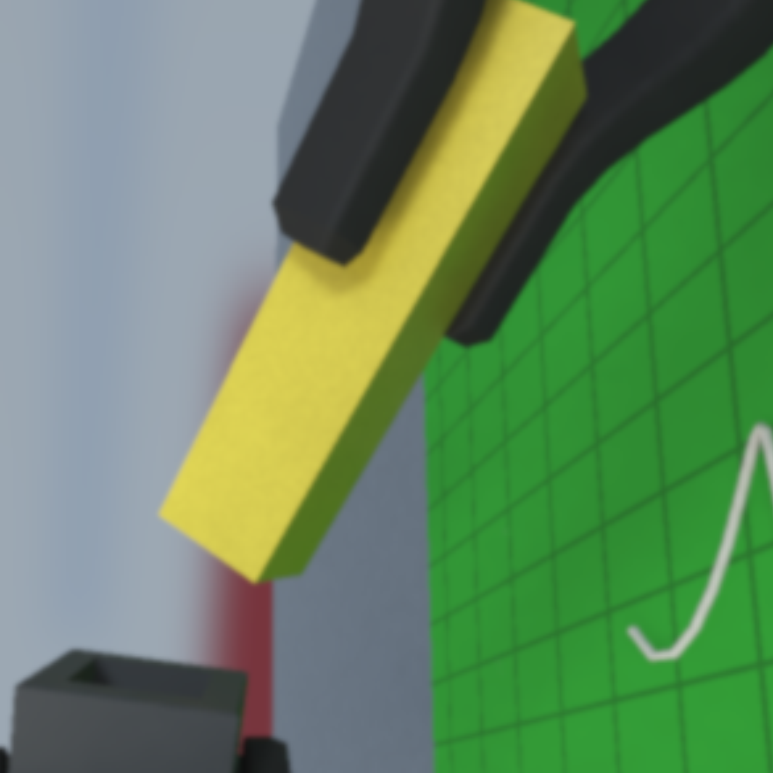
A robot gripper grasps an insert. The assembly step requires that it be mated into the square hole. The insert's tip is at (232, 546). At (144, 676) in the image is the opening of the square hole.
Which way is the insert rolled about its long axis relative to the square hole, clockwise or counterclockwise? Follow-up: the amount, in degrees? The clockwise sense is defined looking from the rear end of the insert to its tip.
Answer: 21° clockwise

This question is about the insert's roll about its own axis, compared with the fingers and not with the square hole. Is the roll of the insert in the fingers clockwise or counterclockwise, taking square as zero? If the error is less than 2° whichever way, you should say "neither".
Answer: counterclockwise

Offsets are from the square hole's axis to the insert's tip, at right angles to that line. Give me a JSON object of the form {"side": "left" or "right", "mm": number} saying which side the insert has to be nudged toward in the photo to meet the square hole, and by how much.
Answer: {"side": "left", "mm": 9.6}

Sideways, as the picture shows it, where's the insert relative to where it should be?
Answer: Too far right

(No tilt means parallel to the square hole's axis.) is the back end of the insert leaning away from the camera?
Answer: no

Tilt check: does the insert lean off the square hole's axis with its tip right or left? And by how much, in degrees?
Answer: 21° left

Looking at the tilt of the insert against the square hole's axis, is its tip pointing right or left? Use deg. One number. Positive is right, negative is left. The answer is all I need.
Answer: -21

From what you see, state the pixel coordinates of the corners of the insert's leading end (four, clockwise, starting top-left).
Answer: (157, 514), (214, 515), (301, 575), (254, 582)

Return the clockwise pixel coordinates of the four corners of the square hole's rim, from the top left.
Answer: (65, 680), (95, 657), (213, 673), (201, 698)

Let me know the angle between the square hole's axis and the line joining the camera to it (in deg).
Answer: 78

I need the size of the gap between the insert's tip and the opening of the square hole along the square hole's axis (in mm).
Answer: 18.2

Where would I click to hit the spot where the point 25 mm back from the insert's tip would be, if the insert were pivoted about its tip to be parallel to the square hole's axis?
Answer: (257, 342)

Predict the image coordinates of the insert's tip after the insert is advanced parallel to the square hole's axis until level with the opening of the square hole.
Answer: (216, 683)

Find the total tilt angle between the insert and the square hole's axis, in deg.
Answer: 25
